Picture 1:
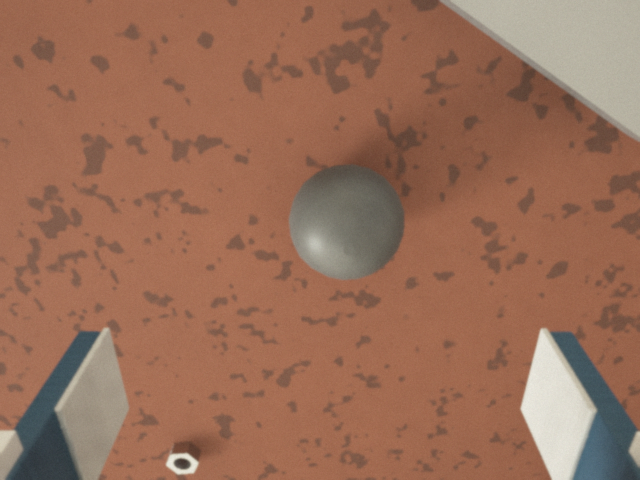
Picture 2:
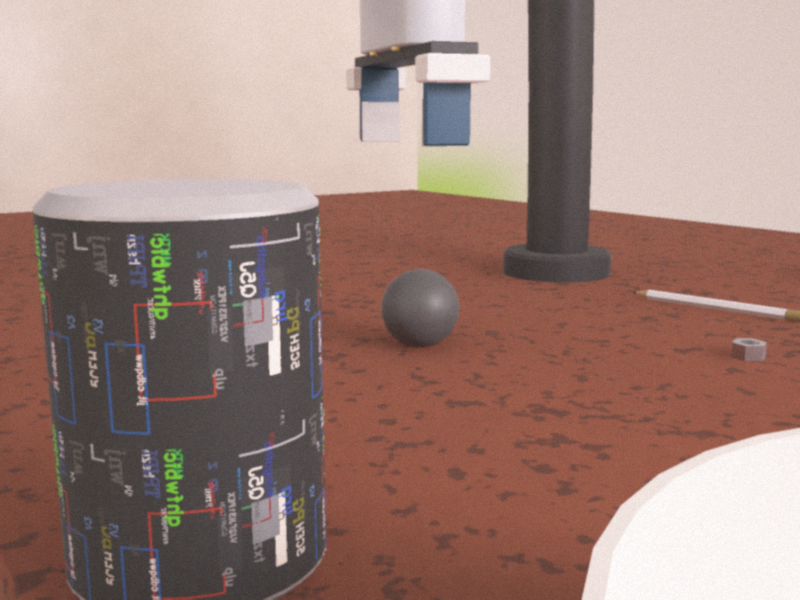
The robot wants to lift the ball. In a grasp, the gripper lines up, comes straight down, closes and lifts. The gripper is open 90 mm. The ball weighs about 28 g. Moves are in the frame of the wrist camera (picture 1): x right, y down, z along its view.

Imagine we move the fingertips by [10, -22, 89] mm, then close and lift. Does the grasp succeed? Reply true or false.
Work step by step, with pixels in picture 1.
Open fingertips: [234, 255] and [462, 255]
Their height above the table: 26 mm
Way in: clear.
The fingers overlap it by 18 mm from their tips.
Width at the pads: 42 mm
Once gripped, the pads press on it about 10° from head-on.
Weight: about 28 g
Center of mass: [346, 222], 11 mm horizontally from the middle of where it's gripped
The pads can hold that.
Answer: true

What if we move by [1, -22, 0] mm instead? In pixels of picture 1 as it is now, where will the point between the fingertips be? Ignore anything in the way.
[329, 270]

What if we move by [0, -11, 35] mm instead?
[323, 300]
